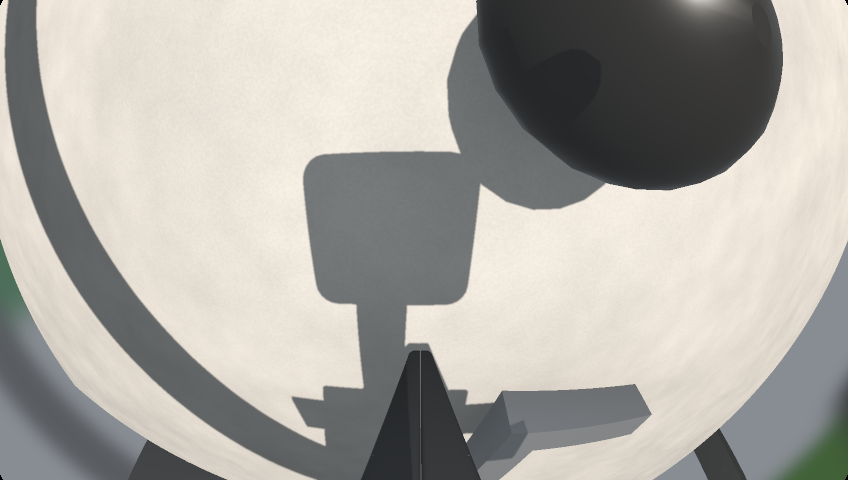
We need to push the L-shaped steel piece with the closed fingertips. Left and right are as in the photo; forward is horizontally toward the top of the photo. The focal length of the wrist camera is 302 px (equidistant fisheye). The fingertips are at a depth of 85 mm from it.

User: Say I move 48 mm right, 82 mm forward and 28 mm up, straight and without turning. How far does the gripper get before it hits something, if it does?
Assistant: About 67 mm
